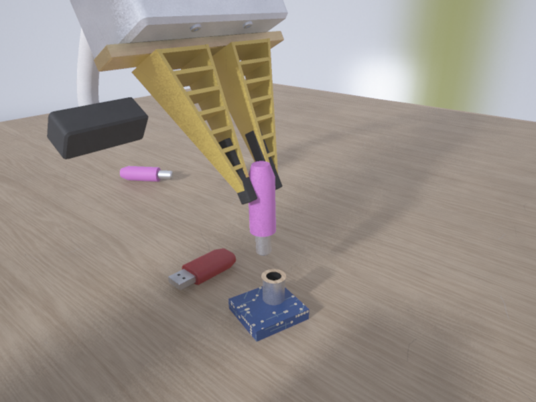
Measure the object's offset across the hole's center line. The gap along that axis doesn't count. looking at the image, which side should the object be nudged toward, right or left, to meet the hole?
right
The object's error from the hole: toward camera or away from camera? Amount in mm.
Away from camera, 4.7 mm.
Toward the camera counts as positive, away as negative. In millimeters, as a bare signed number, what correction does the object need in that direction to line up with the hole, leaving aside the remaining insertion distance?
4.7
